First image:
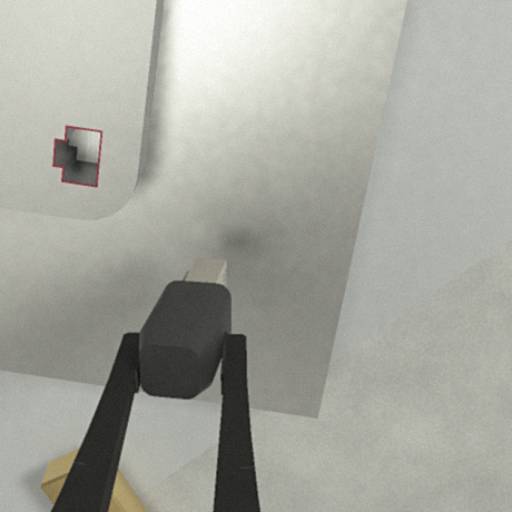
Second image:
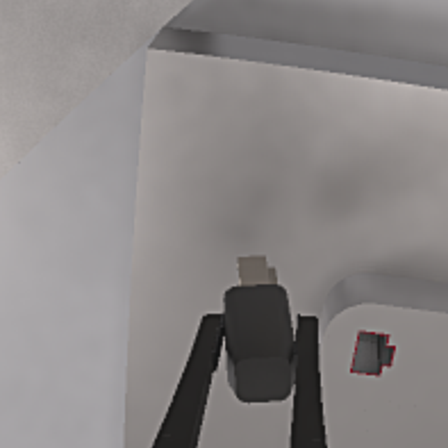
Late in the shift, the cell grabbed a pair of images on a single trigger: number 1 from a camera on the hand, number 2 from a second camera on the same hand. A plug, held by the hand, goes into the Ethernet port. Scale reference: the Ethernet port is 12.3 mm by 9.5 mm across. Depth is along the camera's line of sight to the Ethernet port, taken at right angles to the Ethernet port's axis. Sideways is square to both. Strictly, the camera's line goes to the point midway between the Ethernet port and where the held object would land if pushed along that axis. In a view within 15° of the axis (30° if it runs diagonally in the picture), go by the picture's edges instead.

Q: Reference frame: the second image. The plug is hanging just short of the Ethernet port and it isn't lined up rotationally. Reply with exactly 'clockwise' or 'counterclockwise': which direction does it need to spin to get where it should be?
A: clockwise

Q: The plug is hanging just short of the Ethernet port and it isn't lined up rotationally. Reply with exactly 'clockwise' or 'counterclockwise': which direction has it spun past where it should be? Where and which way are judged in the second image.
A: counterclockwise

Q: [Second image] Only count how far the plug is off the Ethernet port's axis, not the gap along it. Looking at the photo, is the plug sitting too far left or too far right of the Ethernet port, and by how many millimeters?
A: Too far left, 29.5 mm

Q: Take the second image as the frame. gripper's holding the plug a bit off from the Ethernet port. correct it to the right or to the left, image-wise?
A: to the right

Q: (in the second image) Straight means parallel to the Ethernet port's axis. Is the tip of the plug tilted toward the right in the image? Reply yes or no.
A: no

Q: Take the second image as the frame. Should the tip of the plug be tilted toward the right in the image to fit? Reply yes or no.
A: yes

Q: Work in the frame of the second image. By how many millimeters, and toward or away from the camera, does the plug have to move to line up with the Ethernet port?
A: 25.9 mm away from the camera.
